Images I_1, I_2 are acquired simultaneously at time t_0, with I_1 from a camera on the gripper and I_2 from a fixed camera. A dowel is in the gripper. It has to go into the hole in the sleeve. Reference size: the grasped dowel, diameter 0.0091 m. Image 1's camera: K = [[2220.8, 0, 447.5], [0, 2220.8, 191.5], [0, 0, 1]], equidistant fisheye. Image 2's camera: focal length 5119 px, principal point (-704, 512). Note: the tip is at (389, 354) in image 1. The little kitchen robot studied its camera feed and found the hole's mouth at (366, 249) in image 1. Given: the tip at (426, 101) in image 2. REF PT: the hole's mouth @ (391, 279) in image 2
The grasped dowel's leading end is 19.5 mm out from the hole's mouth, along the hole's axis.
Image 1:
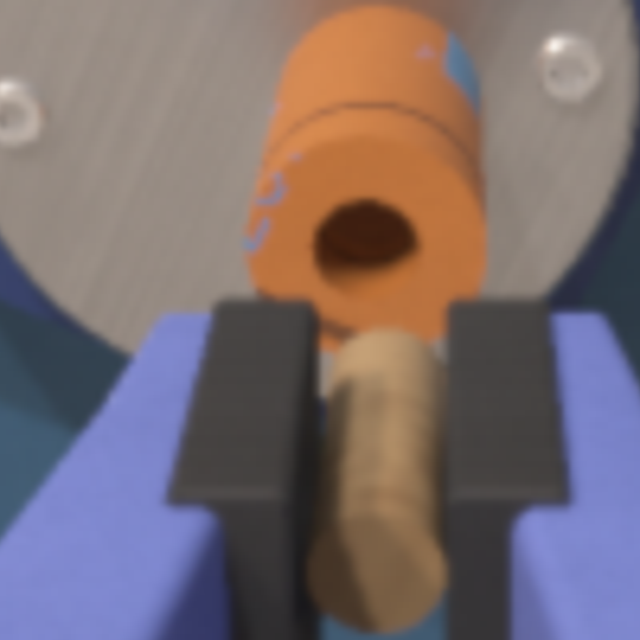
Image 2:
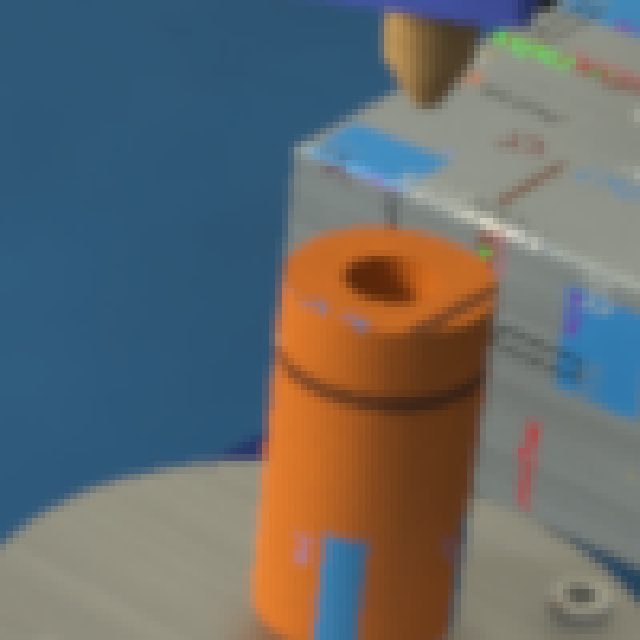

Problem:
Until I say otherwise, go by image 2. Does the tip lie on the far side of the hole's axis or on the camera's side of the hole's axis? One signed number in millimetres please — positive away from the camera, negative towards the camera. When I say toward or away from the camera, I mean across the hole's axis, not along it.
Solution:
+2.3
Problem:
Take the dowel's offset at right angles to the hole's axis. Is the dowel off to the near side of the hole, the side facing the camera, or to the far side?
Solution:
far
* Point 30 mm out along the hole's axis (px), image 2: (421, 17)
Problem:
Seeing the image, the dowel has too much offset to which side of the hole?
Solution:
The right
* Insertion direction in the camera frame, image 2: [0.02, 0.84, 0.54]
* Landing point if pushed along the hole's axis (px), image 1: (394, 259)
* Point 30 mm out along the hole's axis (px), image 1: (352, 402)
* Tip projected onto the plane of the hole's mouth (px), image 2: (406, 269)
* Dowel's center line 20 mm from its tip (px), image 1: (382, 465)
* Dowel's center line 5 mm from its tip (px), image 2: (429, 57)
